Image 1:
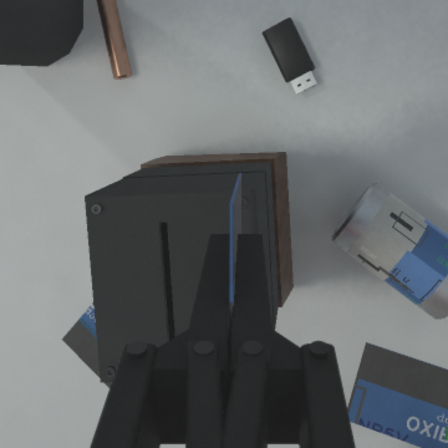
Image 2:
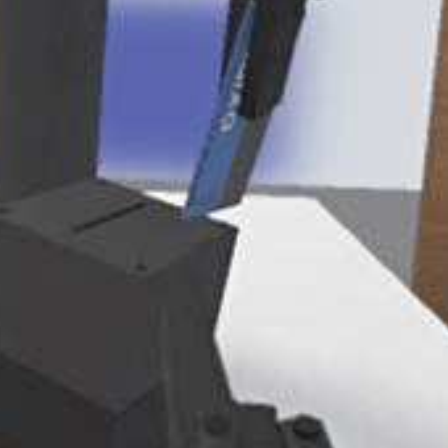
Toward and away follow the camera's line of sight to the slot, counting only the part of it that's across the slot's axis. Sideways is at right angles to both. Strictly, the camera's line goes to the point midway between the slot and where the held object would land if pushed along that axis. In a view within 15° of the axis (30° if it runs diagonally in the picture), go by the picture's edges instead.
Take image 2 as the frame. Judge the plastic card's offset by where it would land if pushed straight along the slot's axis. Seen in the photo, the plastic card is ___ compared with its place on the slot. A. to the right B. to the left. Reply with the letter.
A
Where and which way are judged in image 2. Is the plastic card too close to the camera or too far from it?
Too far
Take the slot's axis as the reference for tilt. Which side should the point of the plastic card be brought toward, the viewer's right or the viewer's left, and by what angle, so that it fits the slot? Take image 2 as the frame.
The viewer's right, 6°
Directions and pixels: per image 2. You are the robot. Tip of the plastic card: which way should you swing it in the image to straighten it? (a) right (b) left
a
